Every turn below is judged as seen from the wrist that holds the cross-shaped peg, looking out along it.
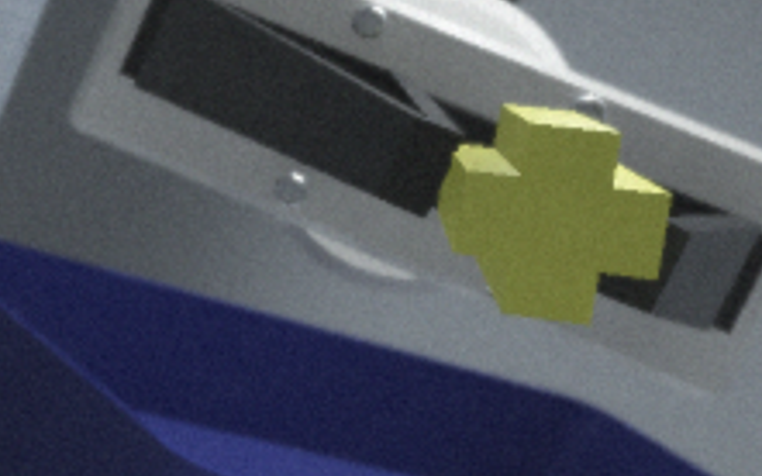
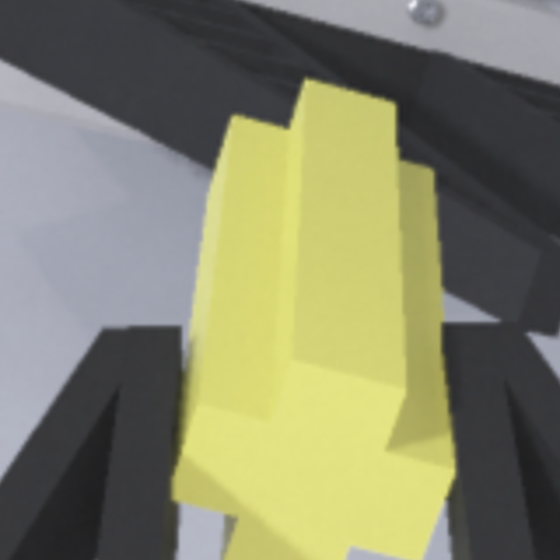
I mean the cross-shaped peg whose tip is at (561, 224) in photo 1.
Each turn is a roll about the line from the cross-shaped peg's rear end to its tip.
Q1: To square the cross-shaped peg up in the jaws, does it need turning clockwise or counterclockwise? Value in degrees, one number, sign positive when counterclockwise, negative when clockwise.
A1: +17
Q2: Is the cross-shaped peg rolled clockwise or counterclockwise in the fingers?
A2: clockwise
